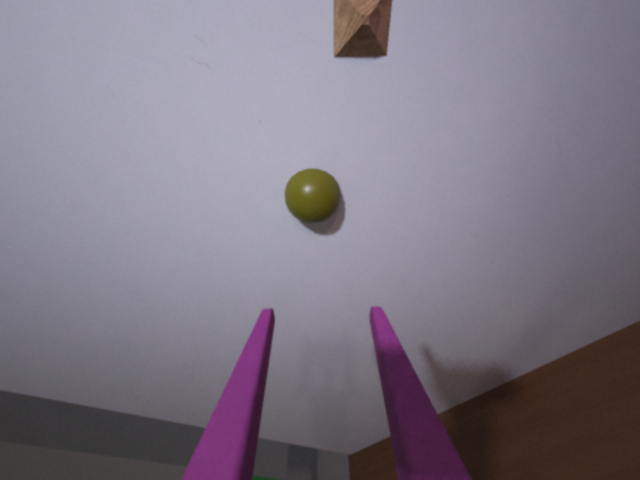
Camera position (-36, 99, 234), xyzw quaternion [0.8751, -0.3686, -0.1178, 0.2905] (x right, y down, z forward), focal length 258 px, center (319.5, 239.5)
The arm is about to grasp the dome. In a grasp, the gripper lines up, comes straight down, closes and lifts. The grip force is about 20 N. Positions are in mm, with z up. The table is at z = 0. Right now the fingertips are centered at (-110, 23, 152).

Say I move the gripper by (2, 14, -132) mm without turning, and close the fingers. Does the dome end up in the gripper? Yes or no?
No

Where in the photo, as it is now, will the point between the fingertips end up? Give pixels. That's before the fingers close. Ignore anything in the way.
(310, 182)

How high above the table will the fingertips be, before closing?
20 mm
